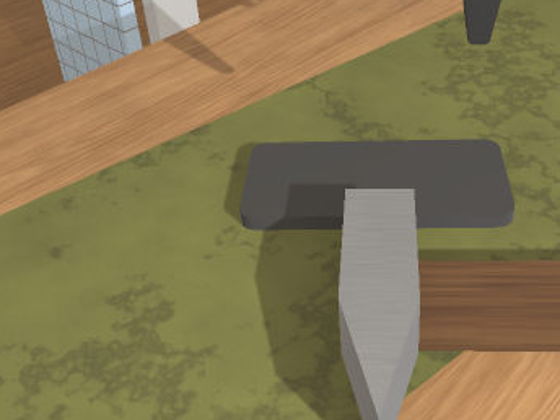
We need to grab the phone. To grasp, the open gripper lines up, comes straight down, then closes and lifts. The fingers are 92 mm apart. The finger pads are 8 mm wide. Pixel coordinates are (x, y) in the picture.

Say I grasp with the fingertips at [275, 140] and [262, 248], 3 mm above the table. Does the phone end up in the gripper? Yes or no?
Yes
